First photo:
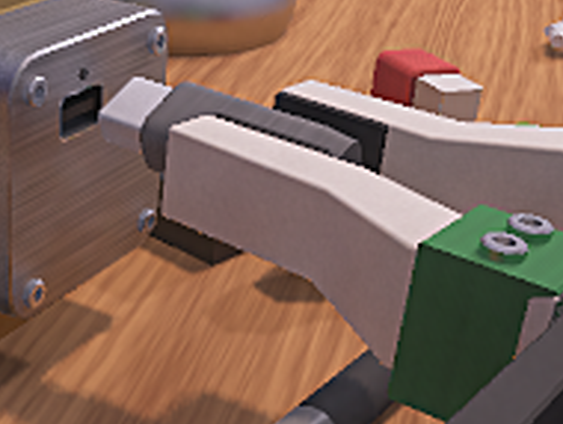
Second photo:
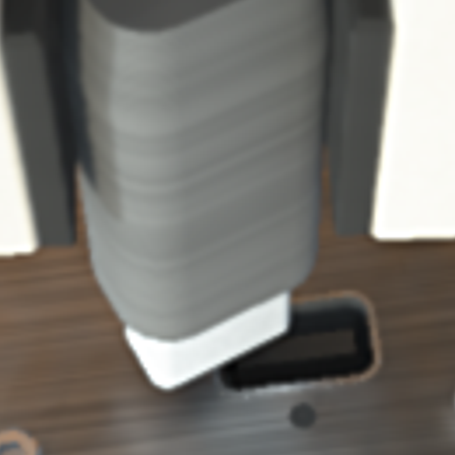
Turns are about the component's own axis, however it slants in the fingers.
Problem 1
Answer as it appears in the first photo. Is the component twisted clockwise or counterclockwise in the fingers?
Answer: Counterclockwise
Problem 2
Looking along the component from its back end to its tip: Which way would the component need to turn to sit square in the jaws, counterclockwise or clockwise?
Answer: Clockwise
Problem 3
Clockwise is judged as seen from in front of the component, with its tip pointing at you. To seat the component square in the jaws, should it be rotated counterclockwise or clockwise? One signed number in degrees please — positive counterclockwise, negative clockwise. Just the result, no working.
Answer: 27
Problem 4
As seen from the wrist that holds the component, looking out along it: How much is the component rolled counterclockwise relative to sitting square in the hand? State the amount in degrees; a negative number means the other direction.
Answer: 27
